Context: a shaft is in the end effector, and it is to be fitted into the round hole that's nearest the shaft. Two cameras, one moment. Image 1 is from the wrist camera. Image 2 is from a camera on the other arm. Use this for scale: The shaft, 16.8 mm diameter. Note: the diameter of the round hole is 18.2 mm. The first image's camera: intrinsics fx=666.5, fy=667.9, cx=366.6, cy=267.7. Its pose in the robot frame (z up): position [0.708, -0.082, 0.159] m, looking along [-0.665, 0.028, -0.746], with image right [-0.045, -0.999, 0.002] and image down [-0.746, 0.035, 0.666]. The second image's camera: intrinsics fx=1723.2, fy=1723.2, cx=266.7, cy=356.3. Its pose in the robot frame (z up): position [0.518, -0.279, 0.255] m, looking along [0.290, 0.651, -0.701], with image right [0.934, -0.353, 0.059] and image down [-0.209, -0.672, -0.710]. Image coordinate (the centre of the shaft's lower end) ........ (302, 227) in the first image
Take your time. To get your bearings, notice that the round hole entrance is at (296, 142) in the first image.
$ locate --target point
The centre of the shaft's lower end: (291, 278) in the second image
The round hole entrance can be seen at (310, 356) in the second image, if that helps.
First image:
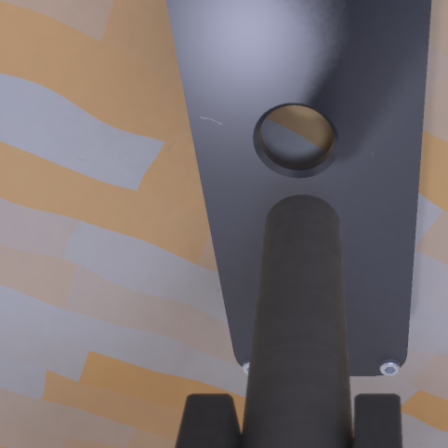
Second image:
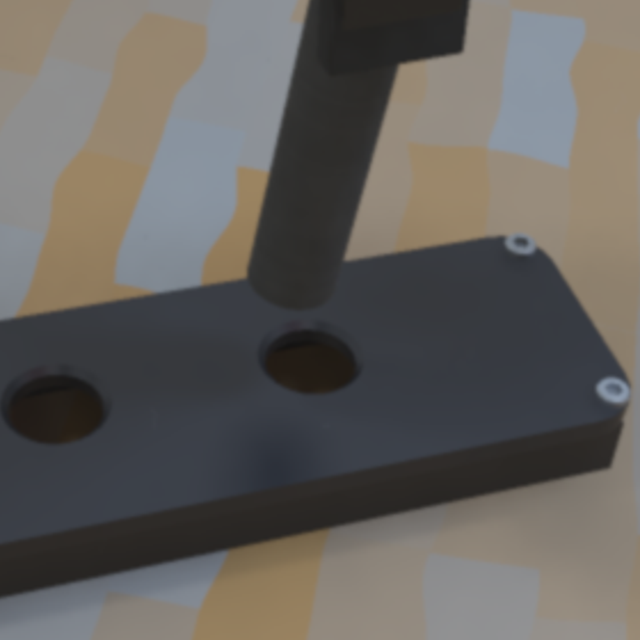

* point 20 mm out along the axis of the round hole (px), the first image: (289, 189)
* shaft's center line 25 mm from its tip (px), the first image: (301, 297)
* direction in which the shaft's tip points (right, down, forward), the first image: [-0.06, -0.59, 0.81]
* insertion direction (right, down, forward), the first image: [0.00, -0.67, 0.75]
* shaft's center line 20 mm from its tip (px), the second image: (312, 196)
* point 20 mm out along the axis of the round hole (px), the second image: (319, 281)
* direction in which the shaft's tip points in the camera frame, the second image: [-0.17, 0.68, 0.71]
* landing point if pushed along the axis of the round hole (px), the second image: (282, 372)
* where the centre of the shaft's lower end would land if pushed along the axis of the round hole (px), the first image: (309, 165)

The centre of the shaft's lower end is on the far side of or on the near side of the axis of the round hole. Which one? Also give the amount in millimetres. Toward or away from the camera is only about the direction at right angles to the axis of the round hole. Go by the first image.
far side, 6 mm

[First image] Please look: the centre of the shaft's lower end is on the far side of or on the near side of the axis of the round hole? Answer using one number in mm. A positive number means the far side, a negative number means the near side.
6

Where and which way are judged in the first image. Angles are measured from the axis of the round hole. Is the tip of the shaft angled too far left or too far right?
Too far left

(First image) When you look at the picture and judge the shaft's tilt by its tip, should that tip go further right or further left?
The tip should go further right.

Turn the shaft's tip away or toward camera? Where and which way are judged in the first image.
toward

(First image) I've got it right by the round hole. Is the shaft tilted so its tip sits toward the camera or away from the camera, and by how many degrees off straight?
Tip away from the camera, 6.3°

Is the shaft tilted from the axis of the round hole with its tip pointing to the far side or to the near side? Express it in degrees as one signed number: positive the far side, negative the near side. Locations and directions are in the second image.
1.1
